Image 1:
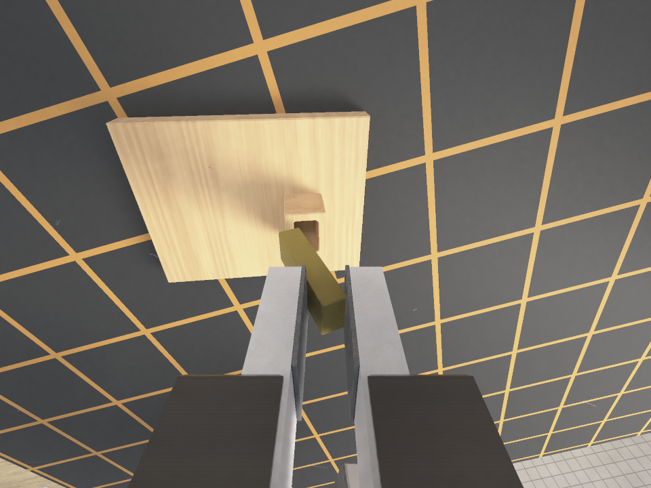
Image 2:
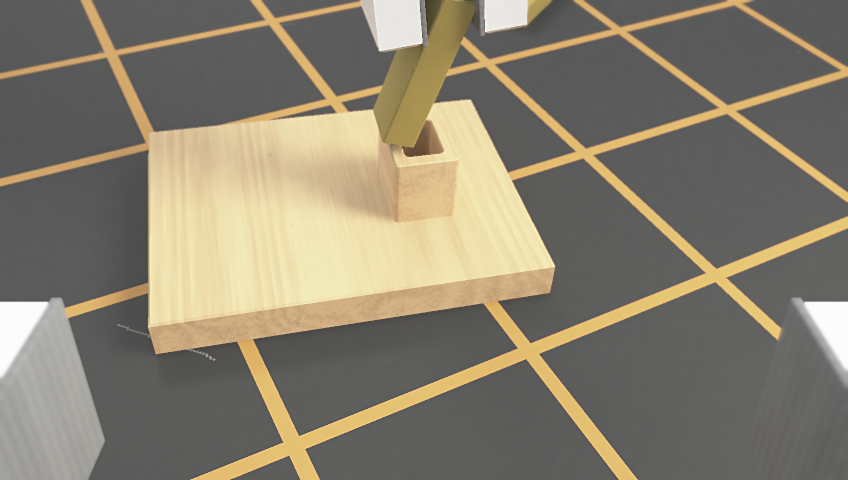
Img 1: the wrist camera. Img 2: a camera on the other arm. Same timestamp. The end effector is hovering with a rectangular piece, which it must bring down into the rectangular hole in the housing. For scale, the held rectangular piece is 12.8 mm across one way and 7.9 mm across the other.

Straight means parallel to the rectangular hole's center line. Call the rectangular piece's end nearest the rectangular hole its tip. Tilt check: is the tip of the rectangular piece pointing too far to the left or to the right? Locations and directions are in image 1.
left
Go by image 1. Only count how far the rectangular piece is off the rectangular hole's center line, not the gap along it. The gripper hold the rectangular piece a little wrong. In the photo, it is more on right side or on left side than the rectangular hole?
Left side
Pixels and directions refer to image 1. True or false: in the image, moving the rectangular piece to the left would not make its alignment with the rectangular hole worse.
False
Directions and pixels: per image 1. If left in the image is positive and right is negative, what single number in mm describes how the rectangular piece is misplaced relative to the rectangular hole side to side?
+6.3 mm
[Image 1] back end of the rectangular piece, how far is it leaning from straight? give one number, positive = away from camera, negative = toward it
+3°
